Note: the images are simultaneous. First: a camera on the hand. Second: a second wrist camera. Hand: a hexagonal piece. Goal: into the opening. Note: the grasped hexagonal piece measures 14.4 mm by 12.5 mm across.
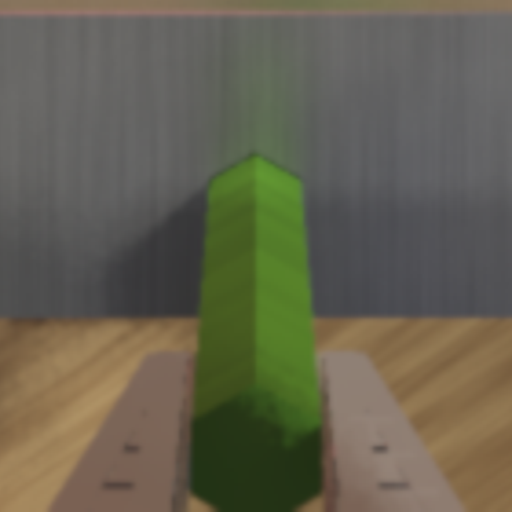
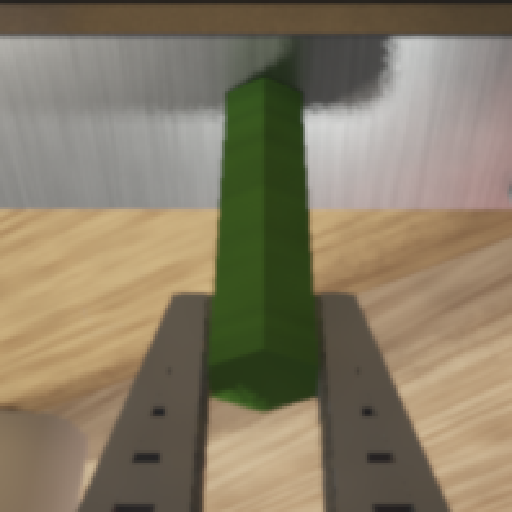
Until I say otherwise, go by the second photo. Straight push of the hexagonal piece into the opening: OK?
Yes. It's lined up and straight, so slide it straight in.
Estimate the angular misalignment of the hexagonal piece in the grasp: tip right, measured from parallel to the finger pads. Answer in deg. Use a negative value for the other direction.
0
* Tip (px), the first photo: (255, 207)
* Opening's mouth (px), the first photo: (255, 206)
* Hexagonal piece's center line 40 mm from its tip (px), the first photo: (256, 439)
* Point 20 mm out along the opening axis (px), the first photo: (255, 302)
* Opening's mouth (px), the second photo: (264, 107)
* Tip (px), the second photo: (264, 108)
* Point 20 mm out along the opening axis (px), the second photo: (264, 213)
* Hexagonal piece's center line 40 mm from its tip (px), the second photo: (263, 362)
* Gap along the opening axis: 0.2 mm
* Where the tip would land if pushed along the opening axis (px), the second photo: (264, 107)
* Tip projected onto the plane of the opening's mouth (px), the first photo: (255, 206)
